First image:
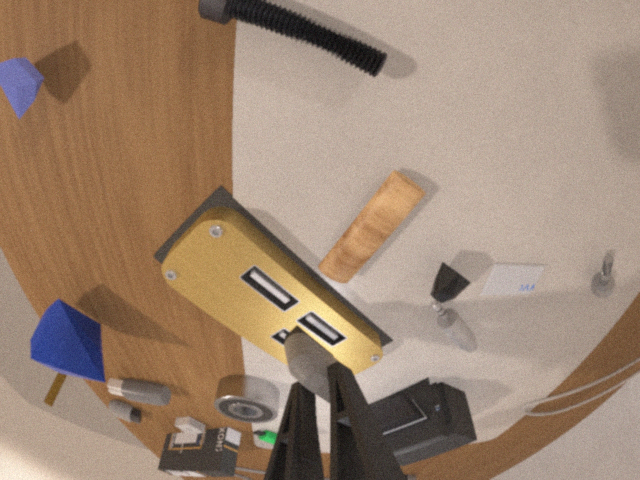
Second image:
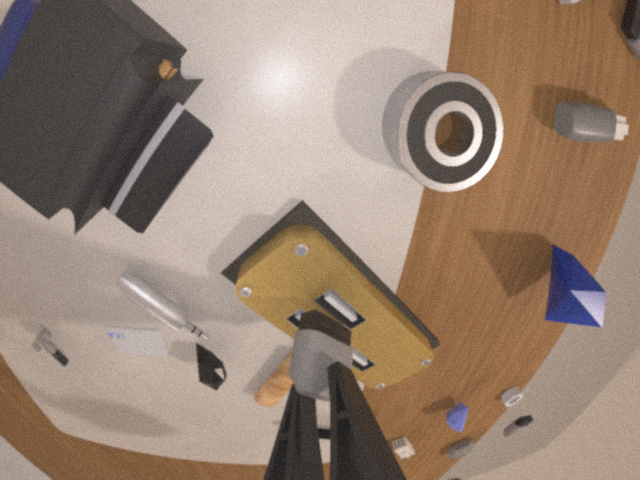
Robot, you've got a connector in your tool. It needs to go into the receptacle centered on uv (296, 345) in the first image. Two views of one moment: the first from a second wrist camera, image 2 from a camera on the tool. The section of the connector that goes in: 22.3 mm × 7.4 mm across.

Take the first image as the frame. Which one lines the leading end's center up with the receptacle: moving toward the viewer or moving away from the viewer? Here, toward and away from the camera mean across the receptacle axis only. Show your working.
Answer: The first image: leading end at (309, 345), receptacle at (296, 345)
The second image: leading end at (327, 322), receptacle at (341, 310)
Let g be the gap along the axis, d the offset away from the first image's camera, and s the offset to the right in the first image
s ≈ 5.6 mm
In the first image it looks 0.3 mm out along the axis: 0.78 g + 0.63 d - 0.02 s = 0.3
In the second image it looks 3.5 mm out along the axis: 0.71 g - 0.69 d - 0.12 s = 3.5
Solving: g = 3.0 mm, d = -3.0 mm
Answer: away
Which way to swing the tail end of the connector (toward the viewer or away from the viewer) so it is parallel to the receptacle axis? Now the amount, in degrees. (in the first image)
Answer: away, 20°
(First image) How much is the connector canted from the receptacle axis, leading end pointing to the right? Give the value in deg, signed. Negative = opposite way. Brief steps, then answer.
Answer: Leading end at (309, 345)
20 mm back along its center line: (319, 373)
If it were straight, that would be at (311, 386)
The difference has a component of 8.1 px to the right
At about 2.73 px/mm, that's 8.1 / 2.73 = 3.0 mm
Its tail end leans asin(3.0 / 20) = 9° that way, so its leading end points to the left
Answer: -9
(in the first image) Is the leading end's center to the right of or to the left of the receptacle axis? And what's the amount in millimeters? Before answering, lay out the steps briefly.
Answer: Leading end at (309, 345), receptacle at (296, 345)
Gap along the axis ≈ 2.9 mm
Pushed straight in, it lands at (309, 340)
Its miss has a component of 13.2 px to the right
Scale that way ≈ 2.36 px/mm
Offset = 13.2 / 2.36 = 5.6 mm
Answer: right, 5.6 mm
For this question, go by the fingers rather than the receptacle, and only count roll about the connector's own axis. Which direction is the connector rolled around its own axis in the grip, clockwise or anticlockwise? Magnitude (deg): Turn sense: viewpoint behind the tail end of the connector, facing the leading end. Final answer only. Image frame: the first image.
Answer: anticlockwise, 2°
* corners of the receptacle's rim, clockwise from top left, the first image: (270, 336), (284, 328), (320, 353), (306, 360)
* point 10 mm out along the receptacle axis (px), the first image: (296, 364)
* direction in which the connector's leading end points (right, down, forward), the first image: [-0.19, -0.20, 0.96]
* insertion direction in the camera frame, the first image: [-0.04, -0.52, 0.85]
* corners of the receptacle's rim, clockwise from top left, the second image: (314, 300), (331, 289), (366, 320), (350, 329)
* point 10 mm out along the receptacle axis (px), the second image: (344, 329)
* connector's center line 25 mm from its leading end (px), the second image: (320, 384)
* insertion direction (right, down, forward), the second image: [-0.04, -0.52, 0.85]
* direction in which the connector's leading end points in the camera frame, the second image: [0.12, -0.77, 0.62]
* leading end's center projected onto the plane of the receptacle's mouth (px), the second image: (326, 316)
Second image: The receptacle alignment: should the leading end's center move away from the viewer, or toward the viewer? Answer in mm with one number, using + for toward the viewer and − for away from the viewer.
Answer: 2.3
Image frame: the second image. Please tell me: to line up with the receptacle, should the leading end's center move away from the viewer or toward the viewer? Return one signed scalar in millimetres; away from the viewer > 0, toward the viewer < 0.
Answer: -2.3
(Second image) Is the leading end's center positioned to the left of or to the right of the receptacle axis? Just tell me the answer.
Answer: left
